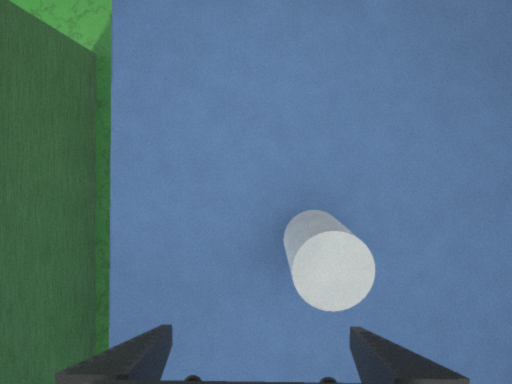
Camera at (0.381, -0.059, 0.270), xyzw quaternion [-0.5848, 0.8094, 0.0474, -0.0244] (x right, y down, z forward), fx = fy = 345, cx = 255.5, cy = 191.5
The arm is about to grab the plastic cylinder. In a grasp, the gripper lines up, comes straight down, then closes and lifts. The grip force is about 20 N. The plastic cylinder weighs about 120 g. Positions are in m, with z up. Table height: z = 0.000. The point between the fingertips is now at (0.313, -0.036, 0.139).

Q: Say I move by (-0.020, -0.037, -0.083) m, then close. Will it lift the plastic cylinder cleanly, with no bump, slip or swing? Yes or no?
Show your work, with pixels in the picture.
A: Open fingertips: (270, 278) and (381, 279)
Their height above the table: 0.056 m
Way in: clear.
The fingers overlap it by 0.021 m from their tips.
Width at the pads: 0.046 m
Once gripped, the pads press on it about 5° from head-on.
Weight: about 120 g
Center of mass: (322, 253), 0.012 m horizontally from the middle of where it's gripped
The pads can hold that.
Answer: Yes

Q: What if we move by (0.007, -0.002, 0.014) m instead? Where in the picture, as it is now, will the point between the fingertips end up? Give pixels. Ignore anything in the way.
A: (259, 338)

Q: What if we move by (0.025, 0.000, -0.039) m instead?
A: (245, 250)

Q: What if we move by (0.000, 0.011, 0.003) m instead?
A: (235, 347)

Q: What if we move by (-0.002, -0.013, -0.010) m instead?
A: (290, 318)

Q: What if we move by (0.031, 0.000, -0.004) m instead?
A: (236, 260)

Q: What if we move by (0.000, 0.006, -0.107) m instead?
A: (252, 260)
